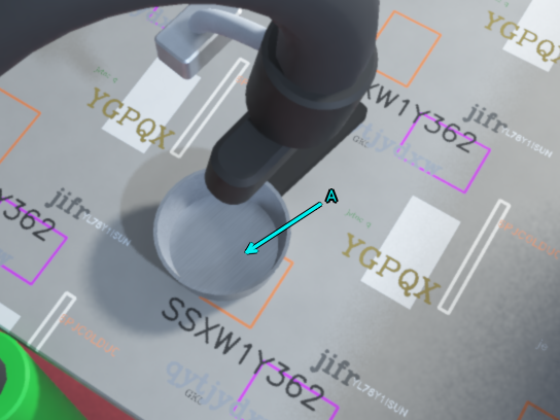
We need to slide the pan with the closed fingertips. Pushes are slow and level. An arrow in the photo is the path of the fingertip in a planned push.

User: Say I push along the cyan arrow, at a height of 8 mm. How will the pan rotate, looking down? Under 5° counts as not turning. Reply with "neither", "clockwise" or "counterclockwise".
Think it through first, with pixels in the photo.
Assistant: The push goes from [320, 204] to [247, 251].
In the photo, it goes mostly left.
The center of mass is at [231, 231].
The push's line passes below the center of mass.
Pushing left, below the center of mass, turns it clockwise.
Answer: clockwise
